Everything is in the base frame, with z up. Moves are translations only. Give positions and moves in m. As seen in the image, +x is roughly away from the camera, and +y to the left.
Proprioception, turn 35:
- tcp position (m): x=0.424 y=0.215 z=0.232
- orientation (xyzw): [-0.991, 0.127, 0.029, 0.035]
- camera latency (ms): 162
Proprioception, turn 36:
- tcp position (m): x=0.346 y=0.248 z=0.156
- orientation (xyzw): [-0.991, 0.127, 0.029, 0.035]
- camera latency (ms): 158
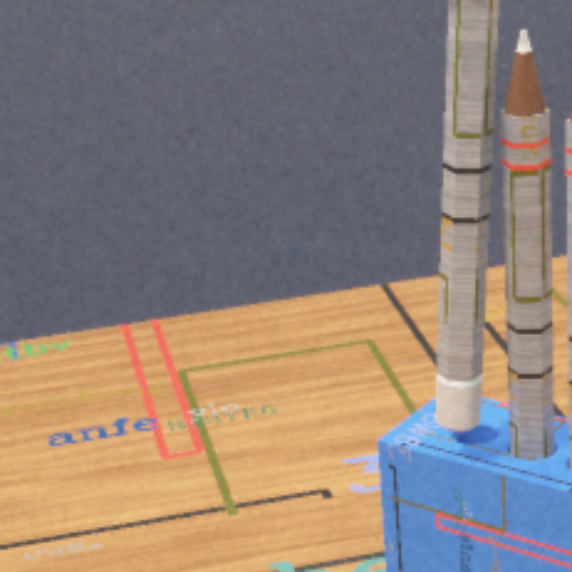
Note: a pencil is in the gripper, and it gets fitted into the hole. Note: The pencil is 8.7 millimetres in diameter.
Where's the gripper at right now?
x=0.346 y=0.248 z=0.156
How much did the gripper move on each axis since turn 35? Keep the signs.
x=-0.078 y=0.033 z=-0.076
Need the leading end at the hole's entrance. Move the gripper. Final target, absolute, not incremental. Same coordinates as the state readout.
x=0.358 y=0.244 z=0.148
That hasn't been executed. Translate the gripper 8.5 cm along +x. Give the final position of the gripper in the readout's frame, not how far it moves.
x=0.431 y=0.248 z=0.156
